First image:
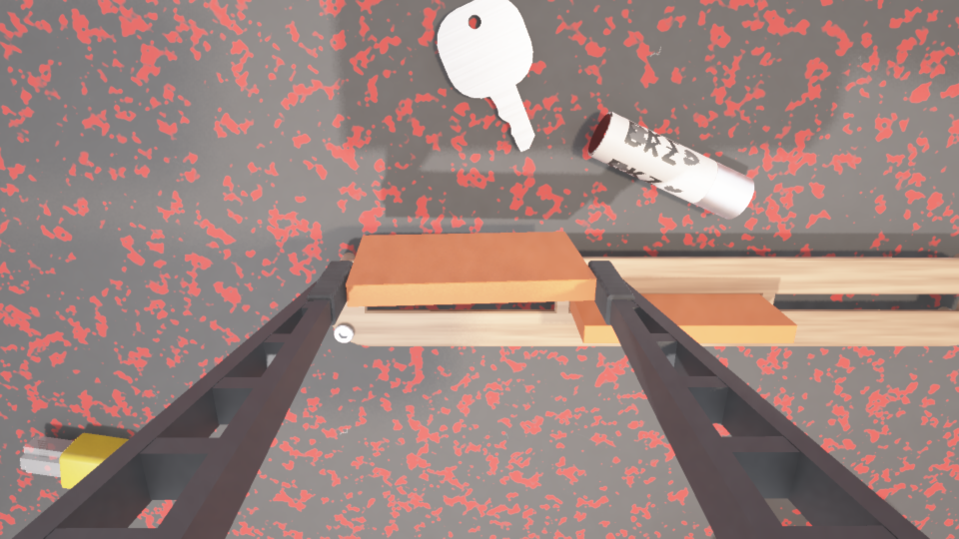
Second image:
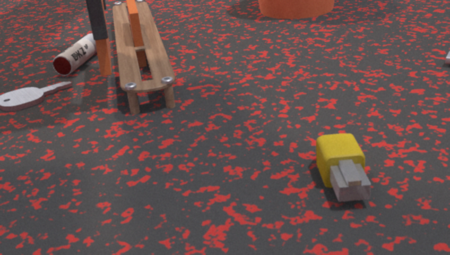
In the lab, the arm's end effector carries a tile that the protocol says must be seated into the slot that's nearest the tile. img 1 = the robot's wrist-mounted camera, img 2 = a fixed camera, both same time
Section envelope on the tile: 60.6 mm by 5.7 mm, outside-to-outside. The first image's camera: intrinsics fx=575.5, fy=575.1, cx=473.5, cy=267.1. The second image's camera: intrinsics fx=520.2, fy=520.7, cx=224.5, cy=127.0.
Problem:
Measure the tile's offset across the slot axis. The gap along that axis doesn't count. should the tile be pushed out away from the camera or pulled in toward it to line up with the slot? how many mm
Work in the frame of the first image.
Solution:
pushed out away from the camera, 21.7 mm
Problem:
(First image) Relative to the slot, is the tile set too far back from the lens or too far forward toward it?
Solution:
Too far forward toward the lens, 21.7 mm.
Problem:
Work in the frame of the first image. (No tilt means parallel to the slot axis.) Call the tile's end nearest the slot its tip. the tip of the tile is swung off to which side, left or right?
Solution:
left
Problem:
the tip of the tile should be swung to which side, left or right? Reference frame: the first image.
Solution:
right
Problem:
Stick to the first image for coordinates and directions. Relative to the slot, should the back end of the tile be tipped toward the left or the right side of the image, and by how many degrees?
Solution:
Toward the left side, 4 degrees
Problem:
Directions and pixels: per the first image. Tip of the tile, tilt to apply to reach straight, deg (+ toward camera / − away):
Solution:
-2°
